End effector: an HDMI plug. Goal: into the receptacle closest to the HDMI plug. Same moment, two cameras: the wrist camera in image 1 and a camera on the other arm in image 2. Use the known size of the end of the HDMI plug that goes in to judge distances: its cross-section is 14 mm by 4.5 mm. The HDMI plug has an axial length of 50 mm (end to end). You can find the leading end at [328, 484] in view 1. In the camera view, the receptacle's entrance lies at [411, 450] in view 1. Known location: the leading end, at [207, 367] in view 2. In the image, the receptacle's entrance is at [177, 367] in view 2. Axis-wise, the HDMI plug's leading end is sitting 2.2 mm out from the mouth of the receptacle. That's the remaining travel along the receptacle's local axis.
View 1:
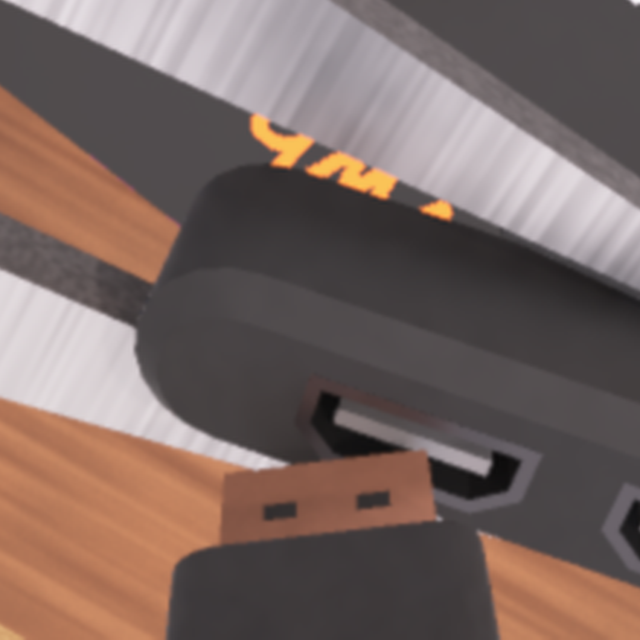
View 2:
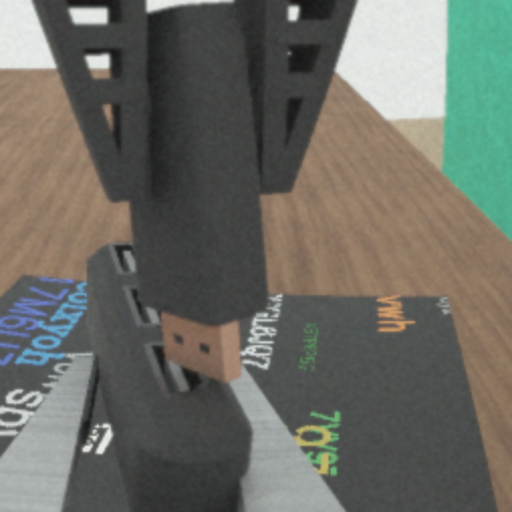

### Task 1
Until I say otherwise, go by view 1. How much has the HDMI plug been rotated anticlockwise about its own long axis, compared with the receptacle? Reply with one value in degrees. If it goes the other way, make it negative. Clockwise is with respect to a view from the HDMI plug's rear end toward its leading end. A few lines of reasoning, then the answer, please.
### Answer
Across its leading end, its midline runs from [228, 496] to [429, 472]
Matched to the receptacle, that would run from [230, 463] to [425, 505]
So it's rolled about 23° anticlockwise
Answer: 23

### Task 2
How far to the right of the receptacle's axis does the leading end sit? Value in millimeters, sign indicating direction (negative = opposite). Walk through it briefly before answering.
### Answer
Leading end at [328, 484], receptacle at [411, 450]
Gap along the axis ≈ 2.2 mm
Pushed straight in, it lands at [333, 460]
Its miss has a component of 74.3 px to the left
Scale that way ≈ 14.35 px/mm
Offset = 74.3 / 14.35 = 5.2 mm
Answer: -5.2

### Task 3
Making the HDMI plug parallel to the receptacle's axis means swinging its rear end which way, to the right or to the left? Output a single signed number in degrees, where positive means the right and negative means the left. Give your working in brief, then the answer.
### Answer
Leading end at [328, 484]
10 mm back along its center line: [333, 604]
If it were straight, that would be at [303, 607]
The difference has a component of 29.7 px to the right
At about 16.22 px/mm, that's 29.7 / 16.22 = 1.8 mm
Its rear end leans asin(1.8 / 10) = 10° that way, so its leading end points to the left
Answer: -10

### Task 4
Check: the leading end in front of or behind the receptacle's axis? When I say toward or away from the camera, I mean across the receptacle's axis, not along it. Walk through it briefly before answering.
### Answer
View 1: leading end at [328, 484], receptacle at [411, 450]
View 2: leading end at [207, 367], receptacle at [177, 367]
Let g be the gap along the axis, d the offset away from view 1's camera, and s the offset to the right in view 1
s ≈ -5.2 mm
In view 1 it looks 3.1 mm out along the axis: 0.69 g + 0.72 d + 0.03 s = 3.1
In view 2 it looks 4.1 mm across the axis (right is positive): 0.93 d - 0.36 s = 4.1
Solving: g = 2.2 mm, d = 2.4 mm
Answer: Behind

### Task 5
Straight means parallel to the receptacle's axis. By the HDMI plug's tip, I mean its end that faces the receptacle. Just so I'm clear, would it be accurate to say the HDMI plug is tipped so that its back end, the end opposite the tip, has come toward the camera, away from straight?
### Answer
Yes

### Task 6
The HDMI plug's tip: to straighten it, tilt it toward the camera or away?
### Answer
Toward, by 3°.
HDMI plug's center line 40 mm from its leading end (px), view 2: [179, 84]
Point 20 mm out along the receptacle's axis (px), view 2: [181, 240]
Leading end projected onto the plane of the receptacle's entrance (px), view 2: [206, 381]

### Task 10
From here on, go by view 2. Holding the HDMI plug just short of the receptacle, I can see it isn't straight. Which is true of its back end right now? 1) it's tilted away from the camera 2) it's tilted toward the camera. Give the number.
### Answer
1

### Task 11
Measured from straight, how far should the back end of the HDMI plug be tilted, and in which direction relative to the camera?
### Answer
8°, toward the camera
